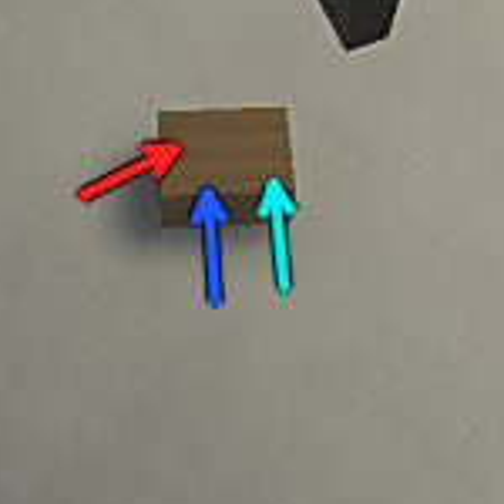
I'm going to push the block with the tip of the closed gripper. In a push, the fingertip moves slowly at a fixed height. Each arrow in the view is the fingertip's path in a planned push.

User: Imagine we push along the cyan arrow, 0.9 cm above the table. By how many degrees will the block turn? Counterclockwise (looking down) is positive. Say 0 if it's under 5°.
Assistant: 33
